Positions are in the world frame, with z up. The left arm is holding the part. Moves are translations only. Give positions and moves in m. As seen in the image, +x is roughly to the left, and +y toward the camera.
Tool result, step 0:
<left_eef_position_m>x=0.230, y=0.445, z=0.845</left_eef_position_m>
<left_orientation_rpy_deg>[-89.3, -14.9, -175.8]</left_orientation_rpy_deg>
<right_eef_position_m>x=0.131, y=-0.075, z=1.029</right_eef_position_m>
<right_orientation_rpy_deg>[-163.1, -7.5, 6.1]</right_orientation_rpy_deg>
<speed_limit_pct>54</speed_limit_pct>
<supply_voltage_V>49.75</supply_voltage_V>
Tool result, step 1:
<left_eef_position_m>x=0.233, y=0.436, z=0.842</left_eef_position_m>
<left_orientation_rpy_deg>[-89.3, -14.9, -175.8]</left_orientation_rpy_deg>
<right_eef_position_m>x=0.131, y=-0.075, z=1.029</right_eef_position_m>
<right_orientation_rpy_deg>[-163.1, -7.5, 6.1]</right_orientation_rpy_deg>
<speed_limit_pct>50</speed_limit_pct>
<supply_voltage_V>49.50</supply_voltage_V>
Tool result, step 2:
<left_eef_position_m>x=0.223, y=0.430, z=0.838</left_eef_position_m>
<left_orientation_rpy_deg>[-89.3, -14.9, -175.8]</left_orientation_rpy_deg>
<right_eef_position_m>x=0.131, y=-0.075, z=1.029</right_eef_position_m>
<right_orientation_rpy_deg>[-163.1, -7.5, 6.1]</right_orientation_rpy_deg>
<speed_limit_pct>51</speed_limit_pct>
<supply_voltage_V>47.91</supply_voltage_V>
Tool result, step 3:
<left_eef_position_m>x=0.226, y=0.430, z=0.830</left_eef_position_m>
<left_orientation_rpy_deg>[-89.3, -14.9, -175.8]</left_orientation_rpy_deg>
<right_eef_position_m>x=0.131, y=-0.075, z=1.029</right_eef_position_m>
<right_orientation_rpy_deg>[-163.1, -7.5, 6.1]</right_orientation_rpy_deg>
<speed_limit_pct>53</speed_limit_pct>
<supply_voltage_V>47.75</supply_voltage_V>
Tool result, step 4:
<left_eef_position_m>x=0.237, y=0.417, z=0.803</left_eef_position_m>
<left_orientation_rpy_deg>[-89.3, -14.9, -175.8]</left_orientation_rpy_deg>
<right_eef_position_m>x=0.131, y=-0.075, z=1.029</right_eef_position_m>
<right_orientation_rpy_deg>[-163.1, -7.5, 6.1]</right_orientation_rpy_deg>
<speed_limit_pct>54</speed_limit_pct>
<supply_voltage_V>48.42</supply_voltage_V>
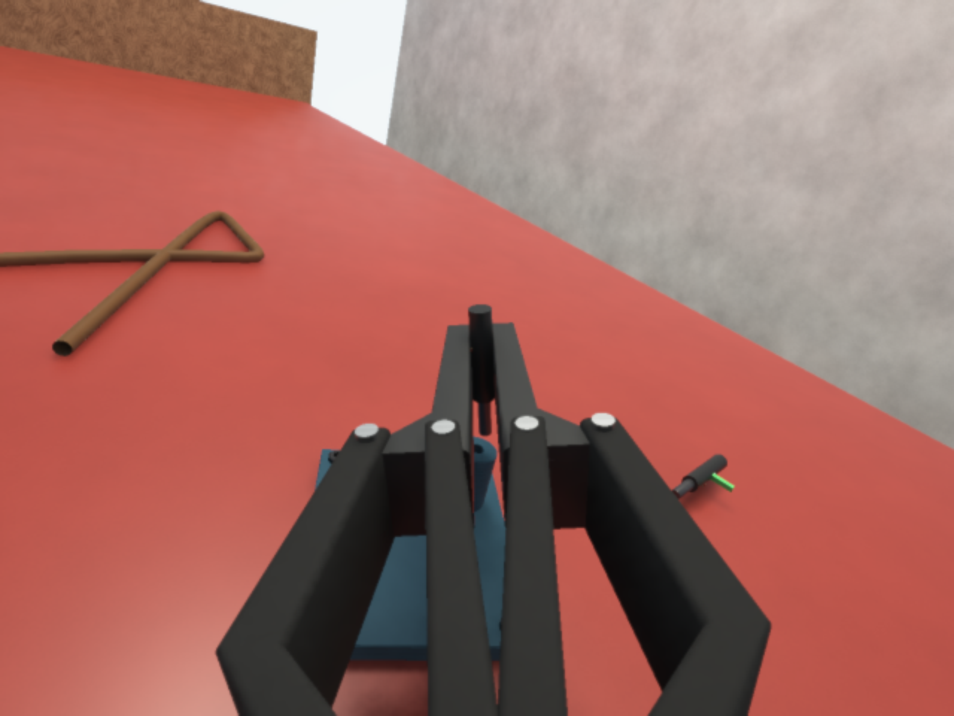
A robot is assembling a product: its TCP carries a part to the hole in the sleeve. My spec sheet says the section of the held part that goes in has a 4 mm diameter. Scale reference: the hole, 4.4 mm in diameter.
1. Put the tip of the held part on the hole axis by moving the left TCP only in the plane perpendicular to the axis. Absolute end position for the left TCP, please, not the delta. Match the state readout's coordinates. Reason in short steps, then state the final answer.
Now at x=0.237, y=0.417, z=0.803
Move by x=0.001, y=0.000, z=0.000
x: 0.237 + 0.001 = 0.238
y: 0.417 + 0.000 = 0.417
z: 0.803 + 0.000 = 0.803
Answer: x=0.238, y=0.417, z=0.803

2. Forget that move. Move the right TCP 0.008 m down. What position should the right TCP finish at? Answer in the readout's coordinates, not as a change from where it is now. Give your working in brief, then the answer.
Now at x=0.131, y=-0.075, z=1.029
Move by x=0.000, y=0.000, z=-0.008
x: 0.131 + 0.000 = 0.131
y: -0.075 + 0.000 = -0.075
z: 1.029 - 0.008 = 1.021
Answer: x=0.131, y=-0.075, z=1.021

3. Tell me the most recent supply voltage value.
48.42 V
